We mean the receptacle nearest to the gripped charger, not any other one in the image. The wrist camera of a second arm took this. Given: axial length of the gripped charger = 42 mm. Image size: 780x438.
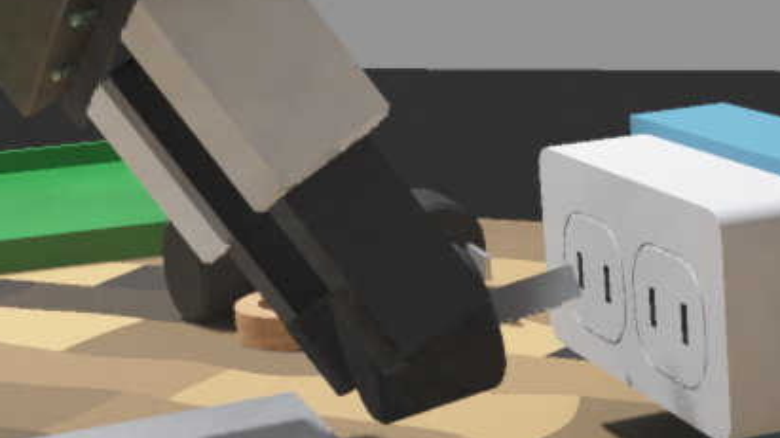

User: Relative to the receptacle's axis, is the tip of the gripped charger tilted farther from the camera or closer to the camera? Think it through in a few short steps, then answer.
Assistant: If it were straight, the gripped charger would be seen about 69° from end-on
It's seen about 72° from end-on
Its back end leans 72 - 69 = 3° farther from the camera, so its tip points closer to the camera
So: Closer

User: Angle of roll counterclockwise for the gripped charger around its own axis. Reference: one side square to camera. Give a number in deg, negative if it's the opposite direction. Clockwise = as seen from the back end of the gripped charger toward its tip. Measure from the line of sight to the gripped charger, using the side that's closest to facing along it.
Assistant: 3

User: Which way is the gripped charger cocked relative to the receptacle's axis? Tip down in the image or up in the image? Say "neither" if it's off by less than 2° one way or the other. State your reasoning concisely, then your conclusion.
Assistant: Tip at (566, 285)
30 mm back along its center line: (417, 333)
If it were straight, that would be at (413, 310)
The difference has a component of 23.3 px down in the image
At about 5.52 px/mm, that's 23.3 / 5.52 = 4.2 mm
Its back end leans asin(4.2 / 30) = 8° that way, so its tip points up in the image
So: Up

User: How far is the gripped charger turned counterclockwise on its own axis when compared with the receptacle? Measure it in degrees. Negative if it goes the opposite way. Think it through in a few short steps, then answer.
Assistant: Across its tip, its midline runs from (561, 269) to (572, 301)
Matched to the receptacle, that would run from (563, 269) to (570, 300)
So it's rolled about 21° counterclockwise
So: 21

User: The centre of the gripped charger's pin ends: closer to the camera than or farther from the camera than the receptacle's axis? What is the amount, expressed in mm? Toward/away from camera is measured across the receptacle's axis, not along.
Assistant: Farther, 0.8 mm

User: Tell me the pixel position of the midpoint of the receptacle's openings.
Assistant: (593, 277)

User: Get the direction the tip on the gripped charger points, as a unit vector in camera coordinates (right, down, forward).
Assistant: [0.90, -0.29, 0.32]

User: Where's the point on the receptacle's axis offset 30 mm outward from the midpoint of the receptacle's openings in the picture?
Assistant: (442, 302)

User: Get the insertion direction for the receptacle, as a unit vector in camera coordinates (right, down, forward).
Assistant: [0.92, -0.15, 0.36]

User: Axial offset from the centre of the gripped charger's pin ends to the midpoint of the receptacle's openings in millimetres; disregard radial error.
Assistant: 5.3 mm

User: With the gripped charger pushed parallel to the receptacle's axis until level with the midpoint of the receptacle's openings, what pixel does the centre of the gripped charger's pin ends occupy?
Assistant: (592, 280)

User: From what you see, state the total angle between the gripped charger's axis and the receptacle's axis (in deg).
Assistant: 8°
